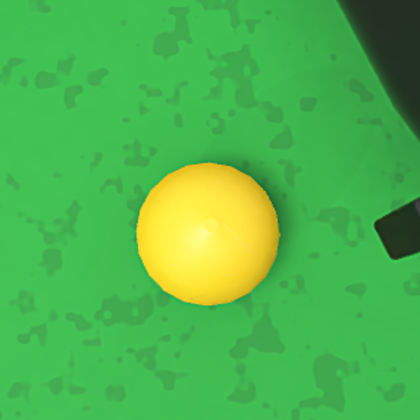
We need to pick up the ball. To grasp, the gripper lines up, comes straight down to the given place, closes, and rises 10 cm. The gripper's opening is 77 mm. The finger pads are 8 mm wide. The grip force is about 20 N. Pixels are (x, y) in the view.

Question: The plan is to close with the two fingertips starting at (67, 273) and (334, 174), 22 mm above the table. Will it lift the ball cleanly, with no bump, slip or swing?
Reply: Yes.
